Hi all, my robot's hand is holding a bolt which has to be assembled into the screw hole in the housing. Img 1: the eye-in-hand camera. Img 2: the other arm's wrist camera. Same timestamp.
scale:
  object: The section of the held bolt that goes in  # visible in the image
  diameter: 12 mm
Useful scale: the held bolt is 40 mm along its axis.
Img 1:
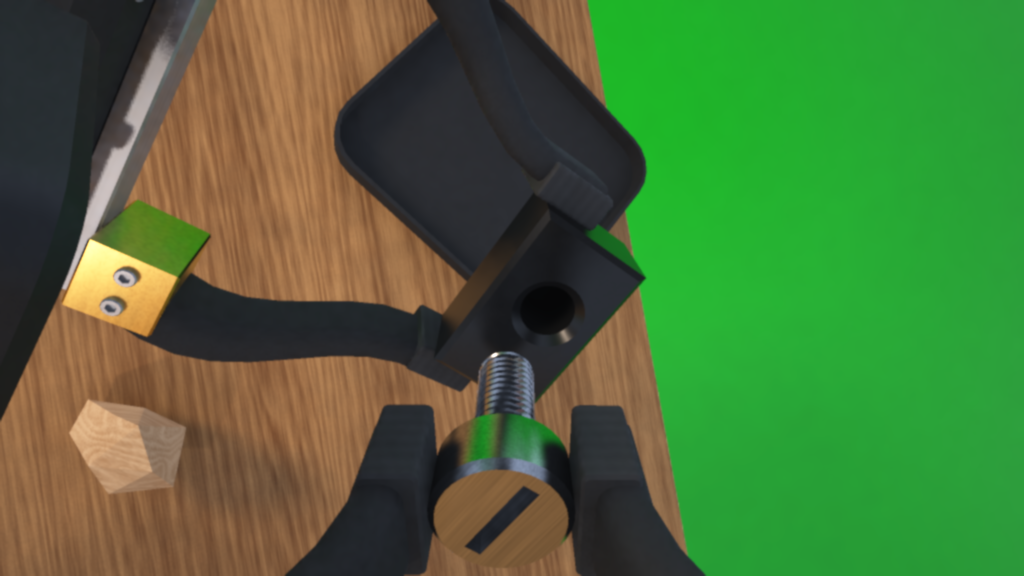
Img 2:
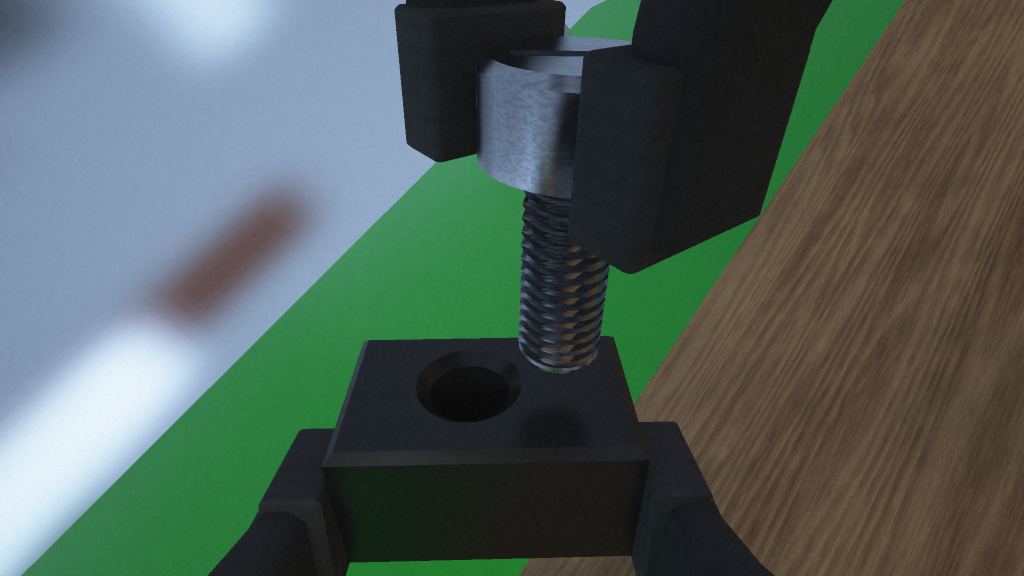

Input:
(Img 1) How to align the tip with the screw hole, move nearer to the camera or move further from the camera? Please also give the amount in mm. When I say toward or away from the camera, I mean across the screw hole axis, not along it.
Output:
nearer, 8.7 mm
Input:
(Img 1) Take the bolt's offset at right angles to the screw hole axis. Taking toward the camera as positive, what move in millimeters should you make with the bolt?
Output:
8.7 mm
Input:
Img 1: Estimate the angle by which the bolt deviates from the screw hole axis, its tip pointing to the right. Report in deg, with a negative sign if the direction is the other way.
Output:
2
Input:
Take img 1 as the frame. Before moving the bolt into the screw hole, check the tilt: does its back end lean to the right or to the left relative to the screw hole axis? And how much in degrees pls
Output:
left, 2°
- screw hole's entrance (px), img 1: x=548, y=314
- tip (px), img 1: x=506, y=372
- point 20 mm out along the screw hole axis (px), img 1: x=557, y=362
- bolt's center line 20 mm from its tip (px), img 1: x=504, y=432
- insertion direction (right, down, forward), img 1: [-0.03, -0.41, 0.91]
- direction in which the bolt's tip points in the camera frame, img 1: [0.01, -0.42, 0.91]
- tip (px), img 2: x=557, y=347
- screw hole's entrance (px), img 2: x=469, y=383
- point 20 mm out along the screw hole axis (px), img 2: x=462, y=275
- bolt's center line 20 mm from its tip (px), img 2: x=568, y=226
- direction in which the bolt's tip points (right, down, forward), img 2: [-0.02, 0.83, 0.56]
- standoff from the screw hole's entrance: 8.6 mm
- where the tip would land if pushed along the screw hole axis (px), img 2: x=555, y=391
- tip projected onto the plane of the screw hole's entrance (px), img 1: x=505, y=352
